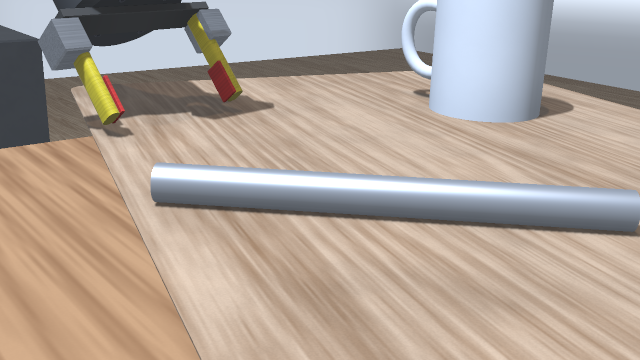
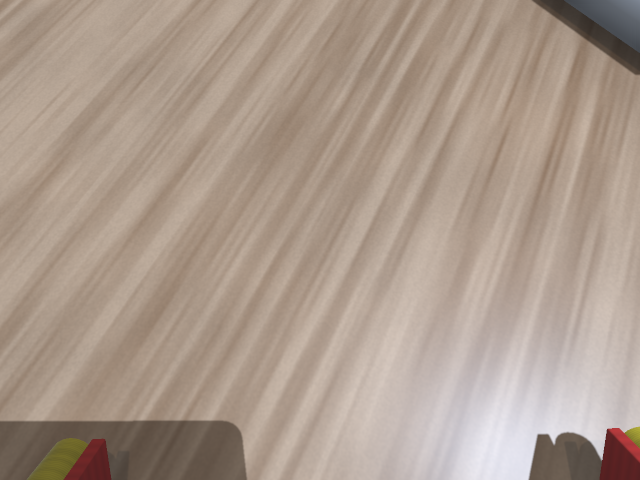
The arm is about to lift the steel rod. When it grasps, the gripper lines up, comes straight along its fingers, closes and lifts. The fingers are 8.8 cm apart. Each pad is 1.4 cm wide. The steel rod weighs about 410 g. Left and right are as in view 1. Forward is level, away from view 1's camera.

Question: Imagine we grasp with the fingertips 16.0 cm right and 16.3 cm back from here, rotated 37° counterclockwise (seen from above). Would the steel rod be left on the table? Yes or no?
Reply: No
